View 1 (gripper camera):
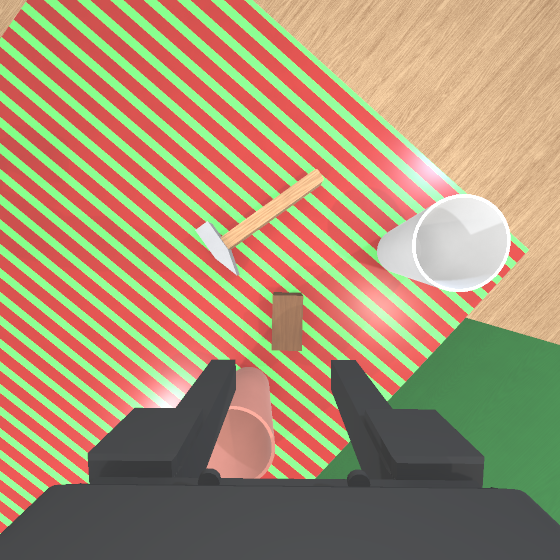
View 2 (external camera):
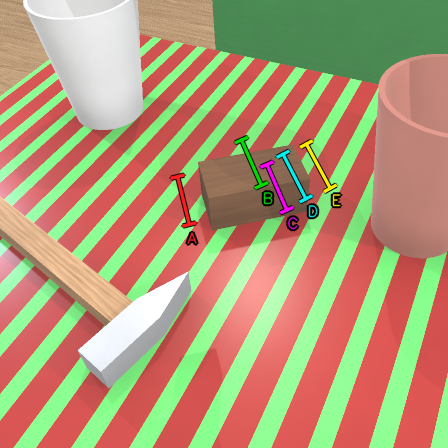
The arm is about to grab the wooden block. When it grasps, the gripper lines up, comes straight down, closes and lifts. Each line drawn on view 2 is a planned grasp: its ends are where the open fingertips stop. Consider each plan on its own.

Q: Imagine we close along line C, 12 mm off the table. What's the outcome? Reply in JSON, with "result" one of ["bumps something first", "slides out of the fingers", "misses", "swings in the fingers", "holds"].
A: {"result": "holds"}

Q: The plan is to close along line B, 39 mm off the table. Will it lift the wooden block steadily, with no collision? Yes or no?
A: No

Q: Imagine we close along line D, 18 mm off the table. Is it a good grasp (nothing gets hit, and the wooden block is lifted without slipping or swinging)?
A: Yes
